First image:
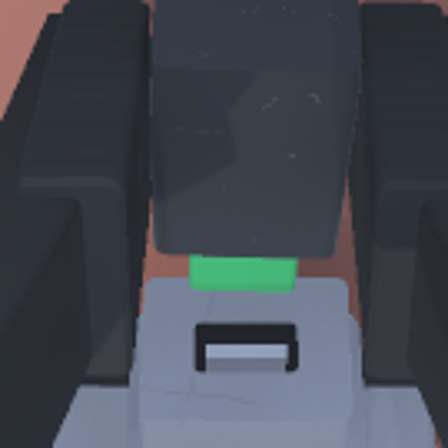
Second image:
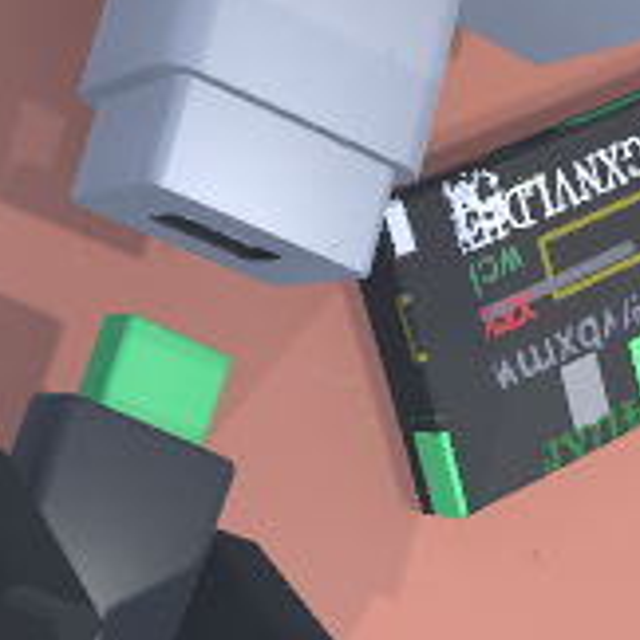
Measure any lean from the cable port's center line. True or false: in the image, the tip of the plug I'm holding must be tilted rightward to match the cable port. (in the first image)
True
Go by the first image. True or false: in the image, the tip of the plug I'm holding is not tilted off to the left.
False
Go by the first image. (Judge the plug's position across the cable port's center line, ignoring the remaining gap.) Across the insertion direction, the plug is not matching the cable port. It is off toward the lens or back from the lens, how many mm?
Back from the lens, 4 mm.
